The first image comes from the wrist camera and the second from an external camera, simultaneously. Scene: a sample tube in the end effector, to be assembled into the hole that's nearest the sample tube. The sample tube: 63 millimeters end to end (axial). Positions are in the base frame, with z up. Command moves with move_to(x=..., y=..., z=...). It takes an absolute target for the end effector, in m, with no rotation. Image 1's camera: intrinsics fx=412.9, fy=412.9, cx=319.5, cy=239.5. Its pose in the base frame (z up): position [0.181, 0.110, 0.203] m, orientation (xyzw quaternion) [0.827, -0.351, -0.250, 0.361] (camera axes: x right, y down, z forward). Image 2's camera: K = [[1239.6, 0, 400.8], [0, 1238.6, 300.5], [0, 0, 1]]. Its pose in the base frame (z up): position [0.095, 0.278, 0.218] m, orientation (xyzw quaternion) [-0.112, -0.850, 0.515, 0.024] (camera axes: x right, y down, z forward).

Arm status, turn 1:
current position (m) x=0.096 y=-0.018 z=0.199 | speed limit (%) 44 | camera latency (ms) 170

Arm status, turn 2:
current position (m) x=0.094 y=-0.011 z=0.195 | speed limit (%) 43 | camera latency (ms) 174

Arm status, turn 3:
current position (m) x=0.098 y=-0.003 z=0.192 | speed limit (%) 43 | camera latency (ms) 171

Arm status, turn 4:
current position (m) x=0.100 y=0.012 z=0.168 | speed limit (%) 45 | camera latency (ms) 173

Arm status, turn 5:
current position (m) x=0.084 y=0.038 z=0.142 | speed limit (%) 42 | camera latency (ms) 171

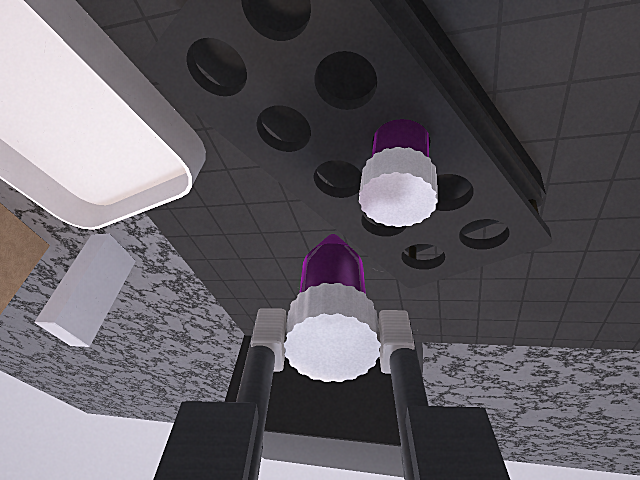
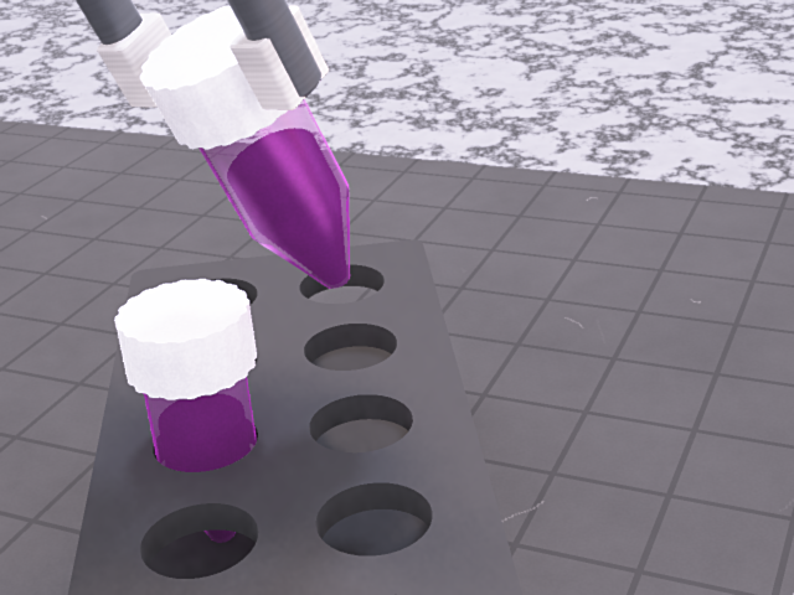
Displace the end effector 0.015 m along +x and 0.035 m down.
move_to(x=0.099, y=0.038, z=0.107)
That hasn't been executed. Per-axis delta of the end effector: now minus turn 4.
x=-0.016 y=0.026 z=-0.026
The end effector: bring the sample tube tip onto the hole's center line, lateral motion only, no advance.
move_to(x=0.083, y=0.040, z=0.142)
